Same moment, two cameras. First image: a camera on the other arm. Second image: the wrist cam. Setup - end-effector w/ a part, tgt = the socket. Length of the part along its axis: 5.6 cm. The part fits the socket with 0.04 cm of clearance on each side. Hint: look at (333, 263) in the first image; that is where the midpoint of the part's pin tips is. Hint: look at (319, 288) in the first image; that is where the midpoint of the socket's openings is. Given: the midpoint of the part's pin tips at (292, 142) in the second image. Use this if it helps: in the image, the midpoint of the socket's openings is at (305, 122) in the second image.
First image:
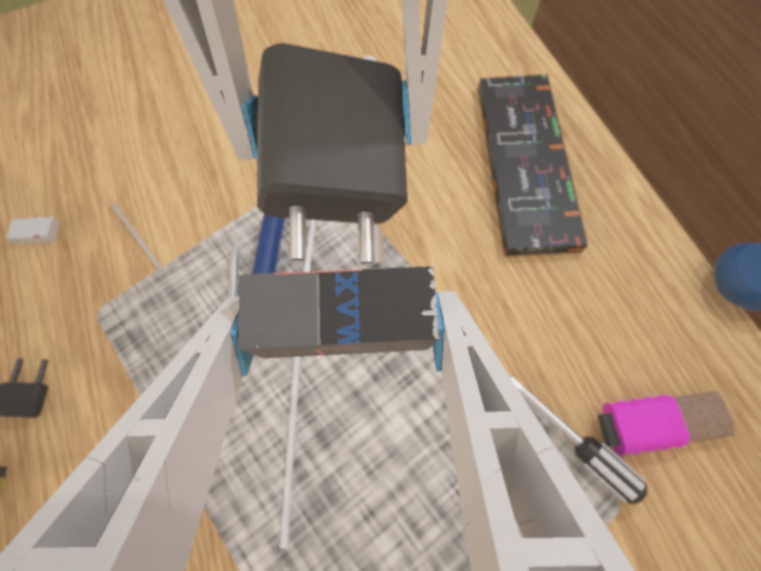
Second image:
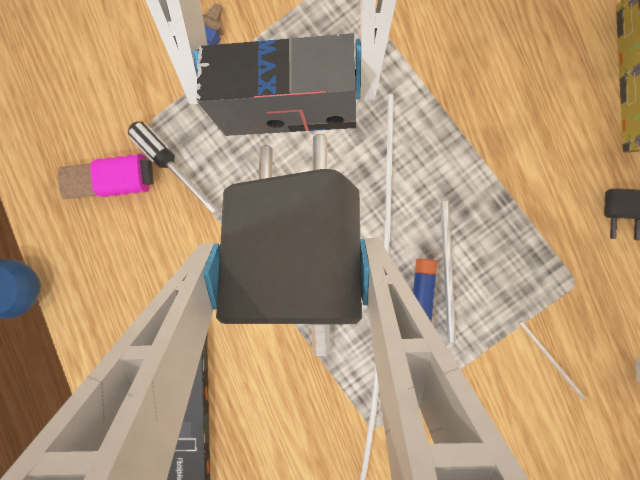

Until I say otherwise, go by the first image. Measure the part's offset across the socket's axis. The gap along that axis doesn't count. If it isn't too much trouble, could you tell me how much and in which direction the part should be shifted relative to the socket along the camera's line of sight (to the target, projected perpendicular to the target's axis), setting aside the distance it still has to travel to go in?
1 mm away from the camera
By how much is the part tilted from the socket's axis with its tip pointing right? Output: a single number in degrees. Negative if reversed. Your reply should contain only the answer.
0
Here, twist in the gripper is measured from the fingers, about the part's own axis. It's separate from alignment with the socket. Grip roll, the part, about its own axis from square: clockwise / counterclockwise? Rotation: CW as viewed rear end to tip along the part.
Counterclockwise
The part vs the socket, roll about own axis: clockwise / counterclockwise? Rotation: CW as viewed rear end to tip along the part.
Counterclockwise
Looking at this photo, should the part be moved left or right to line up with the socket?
It should be moved left.
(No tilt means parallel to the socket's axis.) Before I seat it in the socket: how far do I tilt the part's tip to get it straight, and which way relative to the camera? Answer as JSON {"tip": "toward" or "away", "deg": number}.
{"tip": "toward", "deg": 4}
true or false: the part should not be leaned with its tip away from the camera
true
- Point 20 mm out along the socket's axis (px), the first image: (317, 218)
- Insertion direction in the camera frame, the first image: [0.05, 0.97, -0.24]
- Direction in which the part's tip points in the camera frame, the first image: [0.04, 0.98, -0.18]
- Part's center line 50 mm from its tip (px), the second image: (289, 303)
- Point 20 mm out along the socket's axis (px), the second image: (305, 183)
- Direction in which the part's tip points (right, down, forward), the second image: [0.00, -0.98, 0.21]
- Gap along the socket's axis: 7 mm
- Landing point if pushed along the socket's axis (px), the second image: (292, 122)
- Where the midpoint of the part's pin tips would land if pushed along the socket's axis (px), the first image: (334, 287)
